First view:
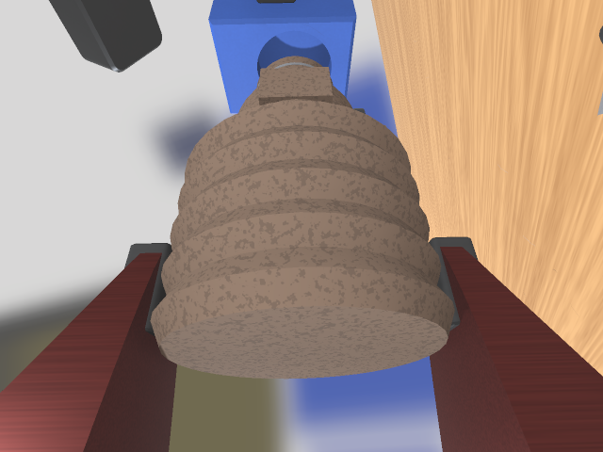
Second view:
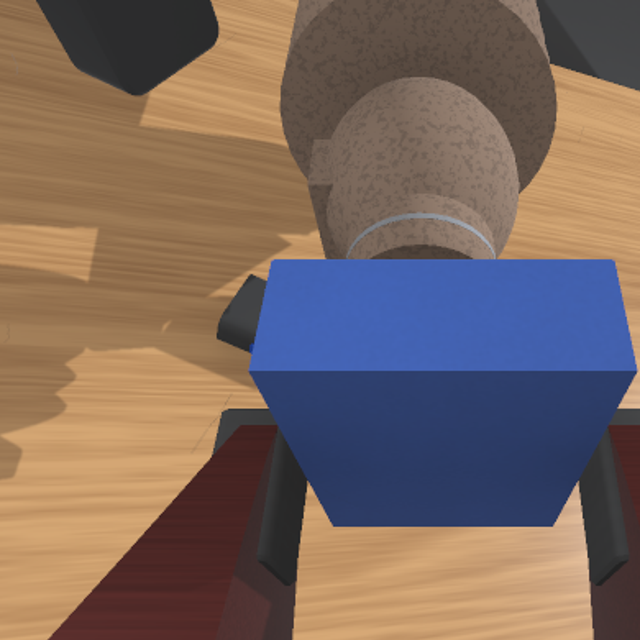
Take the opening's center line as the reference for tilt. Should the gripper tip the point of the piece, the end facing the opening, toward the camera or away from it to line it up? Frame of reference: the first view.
Toward the camera
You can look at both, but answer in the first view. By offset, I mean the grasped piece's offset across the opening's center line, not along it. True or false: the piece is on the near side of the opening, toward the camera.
True
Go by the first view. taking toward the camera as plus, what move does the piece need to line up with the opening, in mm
-2.3 mm
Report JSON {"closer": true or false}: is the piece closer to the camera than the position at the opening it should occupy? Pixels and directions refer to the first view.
{"closer": true}
